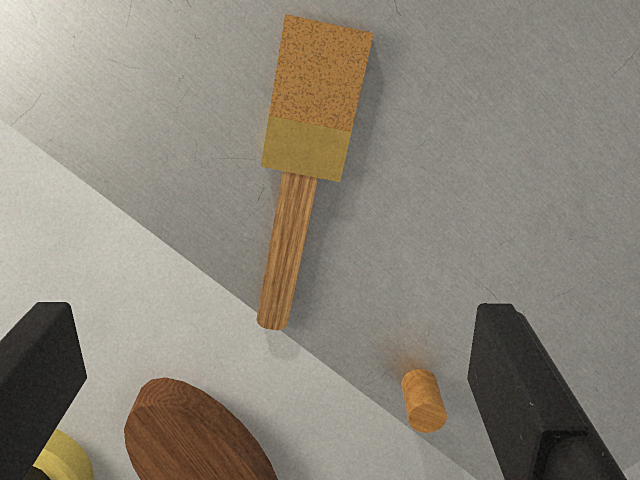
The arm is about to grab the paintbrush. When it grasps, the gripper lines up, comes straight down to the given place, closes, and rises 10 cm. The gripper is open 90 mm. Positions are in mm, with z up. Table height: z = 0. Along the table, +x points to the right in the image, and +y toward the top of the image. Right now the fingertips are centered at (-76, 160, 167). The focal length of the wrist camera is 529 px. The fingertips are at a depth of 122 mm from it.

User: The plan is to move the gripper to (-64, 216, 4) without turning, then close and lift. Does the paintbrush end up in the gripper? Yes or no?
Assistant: Yes

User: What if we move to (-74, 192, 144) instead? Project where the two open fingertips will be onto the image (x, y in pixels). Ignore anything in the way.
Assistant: (103, 177) and (470, 177)

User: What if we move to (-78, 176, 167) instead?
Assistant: (57, 281) and (470, 282)

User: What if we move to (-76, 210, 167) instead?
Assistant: (30, 124) and (503, 125)

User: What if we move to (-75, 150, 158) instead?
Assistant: (107, 352) and (463, 353)

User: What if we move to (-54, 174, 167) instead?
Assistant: (170, 286) and (583, 287)

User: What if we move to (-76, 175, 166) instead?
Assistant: (69, 282) and (478, 283)
